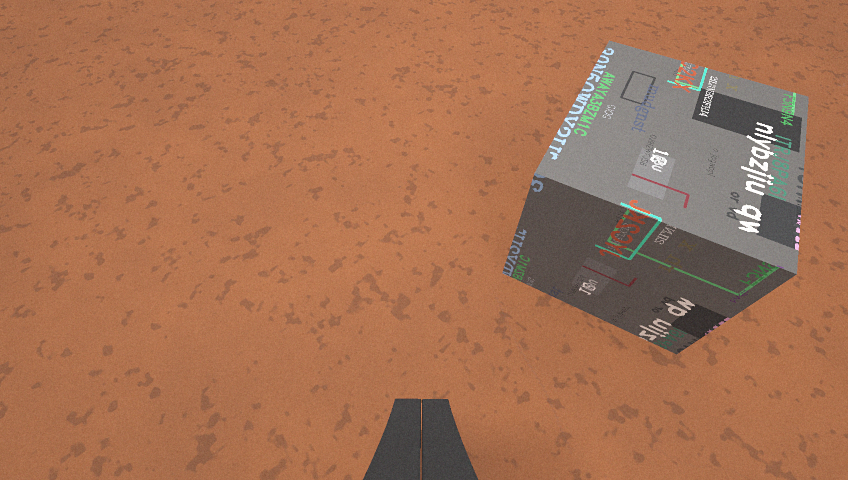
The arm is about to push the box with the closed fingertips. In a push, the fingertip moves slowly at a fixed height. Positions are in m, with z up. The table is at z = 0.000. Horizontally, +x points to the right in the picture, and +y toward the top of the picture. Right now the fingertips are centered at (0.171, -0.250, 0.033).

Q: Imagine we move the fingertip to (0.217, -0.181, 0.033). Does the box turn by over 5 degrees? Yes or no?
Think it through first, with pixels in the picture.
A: The push goes from (421, 405) to (549, 202).
In the picture, it goes mostly up.
The center of mass is at (641, 192). Projected to the push's height, it's at (646, 185).
The push's line passes left of the center of mass.
Pushing up, left of the center of mass, turns it clockwise.
Answer: Yes
